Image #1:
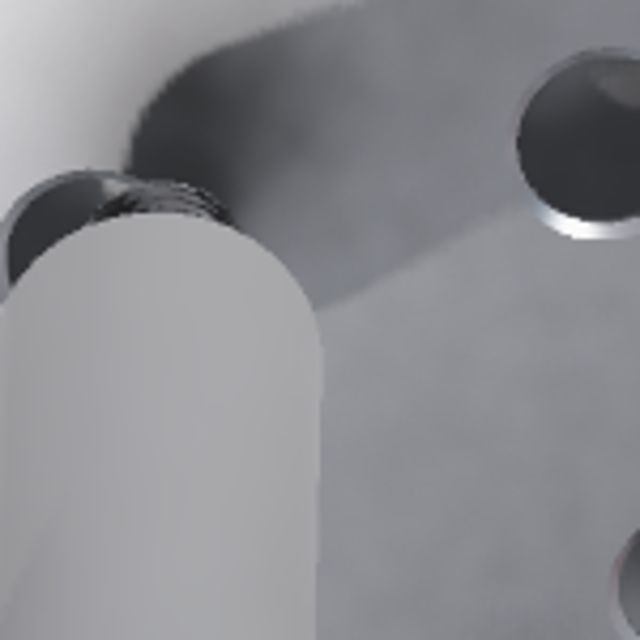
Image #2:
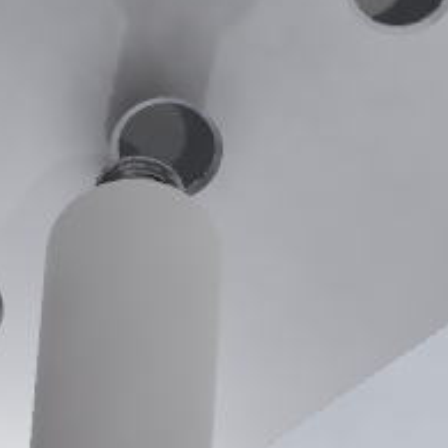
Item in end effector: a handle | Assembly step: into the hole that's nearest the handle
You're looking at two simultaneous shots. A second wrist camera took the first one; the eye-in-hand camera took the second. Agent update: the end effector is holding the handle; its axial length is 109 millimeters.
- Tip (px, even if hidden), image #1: (161, 257)
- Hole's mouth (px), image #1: (94, 264)
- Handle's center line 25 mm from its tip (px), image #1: (156, 383)
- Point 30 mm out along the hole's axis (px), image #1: (72, 422)
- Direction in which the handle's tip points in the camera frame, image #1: [-0.05, -0.30, 0.95]
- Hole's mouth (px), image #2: (166, 150)
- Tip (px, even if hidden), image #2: (139, 195)
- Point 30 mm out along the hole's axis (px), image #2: (165, 228)
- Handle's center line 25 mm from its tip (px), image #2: (134, 269)
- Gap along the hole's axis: 5.9 mm
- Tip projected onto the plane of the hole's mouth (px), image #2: (140, 180)
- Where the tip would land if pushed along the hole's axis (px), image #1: (163, 230)

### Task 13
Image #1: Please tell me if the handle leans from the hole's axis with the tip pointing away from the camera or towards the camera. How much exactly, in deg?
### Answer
1° away

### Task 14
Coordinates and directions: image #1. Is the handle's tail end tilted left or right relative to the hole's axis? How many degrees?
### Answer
1° right

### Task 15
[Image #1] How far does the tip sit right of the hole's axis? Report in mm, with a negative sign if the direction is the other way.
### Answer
6.1

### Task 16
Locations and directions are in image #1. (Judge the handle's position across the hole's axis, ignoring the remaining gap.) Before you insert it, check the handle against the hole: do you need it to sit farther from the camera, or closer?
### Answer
Farther
